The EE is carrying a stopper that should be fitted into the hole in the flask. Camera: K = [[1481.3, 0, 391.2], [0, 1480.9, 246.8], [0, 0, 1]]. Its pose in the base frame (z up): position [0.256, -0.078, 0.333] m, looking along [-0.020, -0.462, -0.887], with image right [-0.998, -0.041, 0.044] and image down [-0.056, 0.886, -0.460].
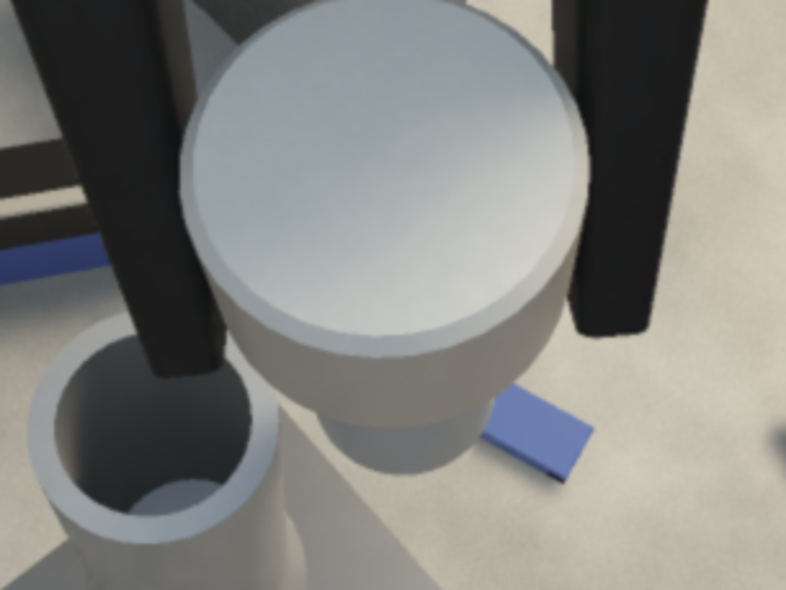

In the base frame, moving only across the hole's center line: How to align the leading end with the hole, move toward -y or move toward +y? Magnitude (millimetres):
1.6 mm +y

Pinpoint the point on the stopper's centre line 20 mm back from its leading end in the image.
[396, 306]

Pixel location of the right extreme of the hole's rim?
[251, 413]

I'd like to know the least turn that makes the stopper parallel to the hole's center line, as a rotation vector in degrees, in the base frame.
[4, -4, 0]

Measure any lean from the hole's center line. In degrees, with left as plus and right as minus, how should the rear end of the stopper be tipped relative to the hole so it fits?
-4.9°

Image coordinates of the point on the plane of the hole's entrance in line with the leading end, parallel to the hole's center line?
[399, 419]

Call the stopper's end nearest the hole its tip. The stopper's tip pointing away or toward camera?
away

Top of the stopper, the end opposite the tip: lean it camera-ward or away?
Away

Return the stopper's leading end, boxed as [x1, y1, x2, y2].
[312, 300, 494, 475]

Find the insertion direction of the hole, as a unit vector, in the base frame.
[0.00, 0.00, -1.00]

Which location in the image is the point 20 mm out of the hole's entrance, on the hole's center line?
[129, 334]

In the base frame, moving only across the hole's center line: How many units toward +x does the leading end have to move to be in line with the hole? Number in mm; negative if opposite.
23.1

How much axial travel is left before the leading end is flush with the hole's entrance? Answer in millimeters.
8.3 mm

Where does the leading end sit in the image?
[403, 386]

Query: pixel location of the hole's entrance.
[153, 421]

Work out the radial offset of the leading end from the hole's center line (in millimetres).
23.2
